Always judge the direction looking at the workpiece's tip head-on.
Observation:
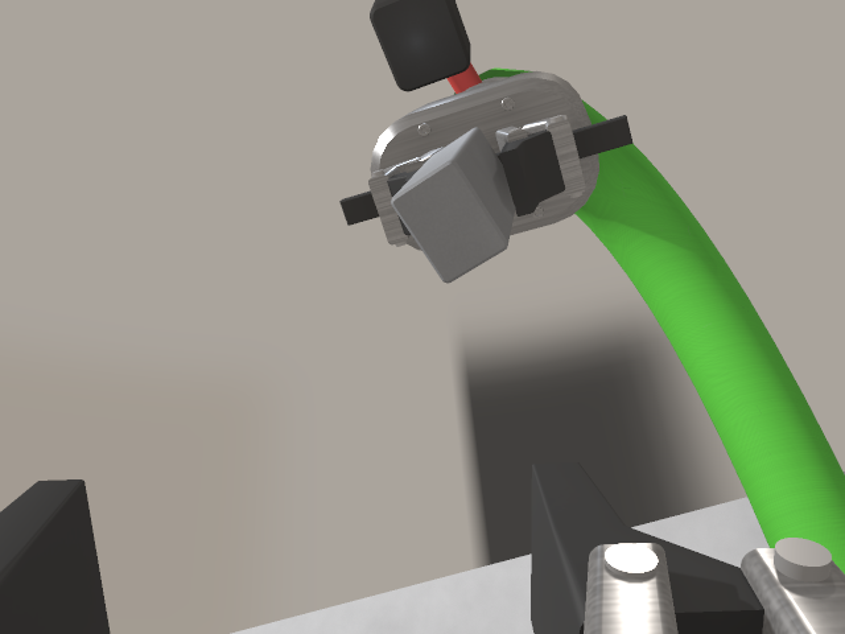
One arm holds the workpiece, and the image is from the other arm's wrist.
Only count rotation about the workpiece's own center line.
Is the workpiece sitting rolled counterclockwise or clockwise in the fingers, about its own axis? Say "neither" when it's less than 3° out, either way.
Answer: counterclockwise
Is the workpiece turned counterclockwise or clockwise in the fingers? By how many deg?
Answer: counterclockwise, 16°
